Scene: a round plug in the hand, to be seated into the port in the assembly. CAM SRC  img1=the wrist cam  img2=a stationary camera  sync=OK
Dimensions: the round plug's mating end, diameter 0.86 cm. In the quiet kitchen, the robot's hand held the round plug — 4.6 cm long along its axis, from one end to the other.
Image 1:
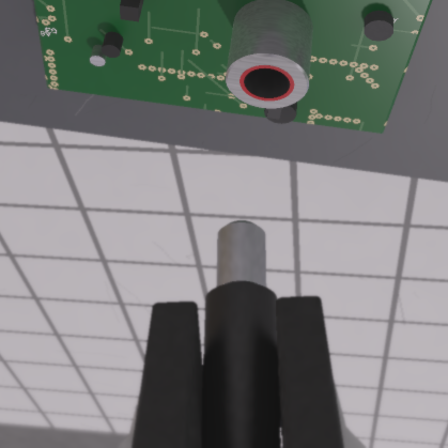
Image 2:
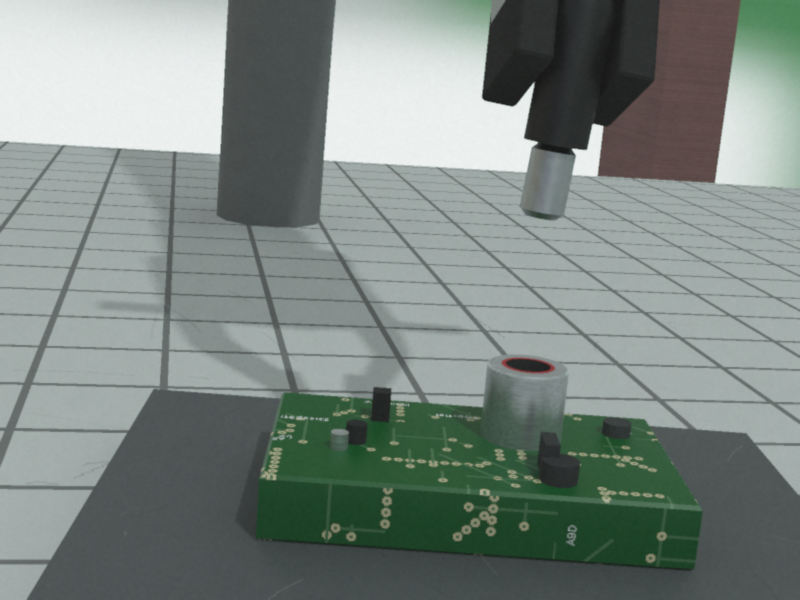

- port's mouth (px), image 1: x=266, y=83
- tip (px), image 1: x=241, y=229
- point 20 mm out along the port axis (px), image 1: x=257, y=167
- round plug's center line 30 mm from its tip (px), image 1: x=241, y=390
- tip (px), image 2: x=540, y=217
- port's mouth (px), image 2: x=528, y=365
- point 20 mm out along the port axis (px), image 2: x=538, y=267
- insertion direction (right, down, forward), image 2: [-0.08, 0.97, 0.23]
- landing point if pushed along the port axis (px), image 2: x=523, y=371
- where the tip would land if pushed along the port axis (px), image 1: x=257, y=96

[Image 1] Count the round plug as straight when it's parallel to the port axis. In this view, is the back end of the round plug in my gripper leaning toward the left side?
No

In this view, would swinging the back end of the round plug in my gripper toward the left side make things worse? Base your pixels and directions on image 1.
No

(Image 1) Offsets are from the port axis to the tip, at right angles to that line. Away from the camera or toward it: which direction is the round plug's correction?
Toward the camera.

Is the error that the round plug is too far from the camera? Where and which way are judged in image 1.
Yes

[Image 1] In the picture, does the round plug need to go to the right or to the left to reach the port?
It needs to go to the right.

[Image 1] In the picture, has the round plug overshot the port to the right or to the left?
It has overshot to the left.

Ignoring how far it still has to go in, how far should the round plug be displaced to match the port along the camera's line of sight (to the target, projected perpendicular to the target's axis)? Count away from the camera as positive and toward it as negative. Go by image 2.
+4.6 mm

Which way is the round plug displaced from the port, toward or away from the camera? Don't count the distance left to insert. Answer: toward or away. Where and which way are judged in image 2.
toward

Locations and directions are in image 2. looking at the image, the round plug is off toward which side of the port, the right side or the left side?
the left side

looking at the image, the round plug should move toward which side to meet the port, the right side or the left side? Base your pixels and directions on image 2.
the right side
